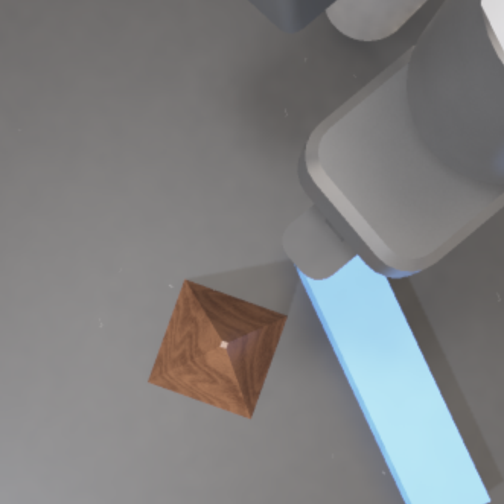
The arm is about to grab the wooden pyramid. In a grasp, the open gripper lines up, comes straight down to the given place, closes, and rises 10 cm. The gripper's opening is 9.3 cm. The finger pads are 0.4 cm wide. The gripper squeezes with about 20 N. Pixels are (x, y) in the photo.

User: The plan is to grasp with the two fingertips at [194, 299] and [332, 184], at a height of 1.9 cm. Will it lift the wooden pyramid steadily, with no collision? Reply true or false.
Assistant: false
